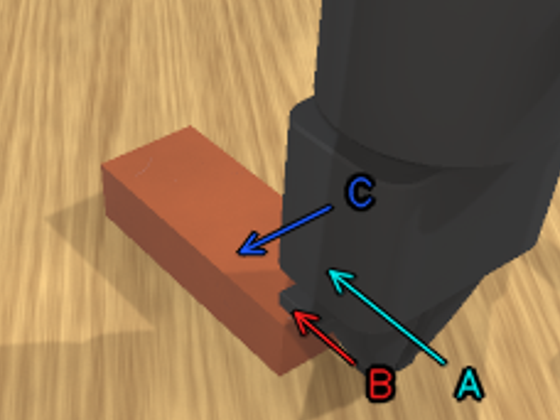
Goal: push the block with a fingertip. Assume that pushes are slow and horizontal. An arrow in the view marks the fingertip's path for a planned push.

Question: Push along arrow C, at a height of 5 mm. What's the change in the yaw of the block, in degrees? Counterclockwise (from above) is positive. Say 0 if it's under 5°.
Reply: 0
